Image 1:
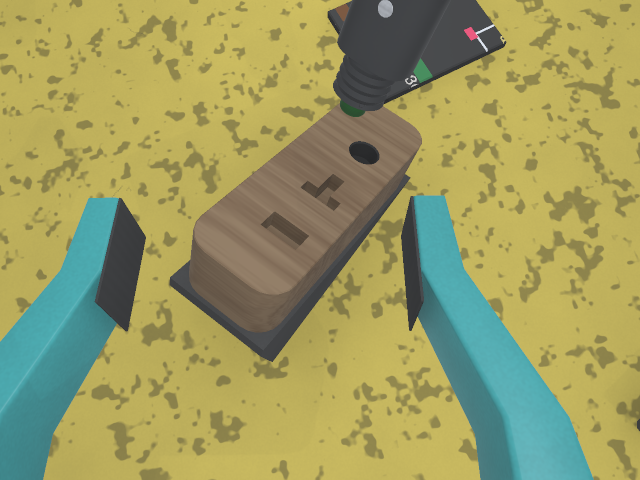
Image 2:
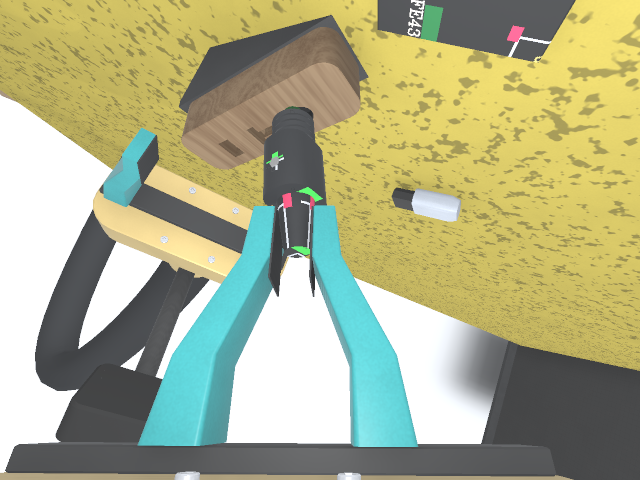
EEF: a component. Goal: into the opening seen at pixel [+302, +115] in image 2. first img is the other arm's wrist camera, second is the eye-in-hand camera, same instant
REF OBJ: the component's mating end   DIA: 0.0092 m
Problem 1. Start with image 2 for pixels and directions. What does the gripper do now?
Swing the component's tail end 4° left, pivoting on its tip. Shift the component 4.3 mm right and 10.7 mm away from the camera. Then guide it straight in.
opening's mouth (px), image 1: (364, 152)
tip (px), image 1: (351, 109)
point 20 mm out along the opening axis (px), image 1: (384, 107)
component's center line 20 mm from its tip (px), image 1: (374, 57)
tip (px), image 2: (292, 113)
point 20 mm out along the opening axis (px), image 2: (300, 148)
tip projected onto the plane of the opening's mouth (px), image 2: (293, 97)
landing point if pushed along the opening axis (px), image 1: (343, 131)
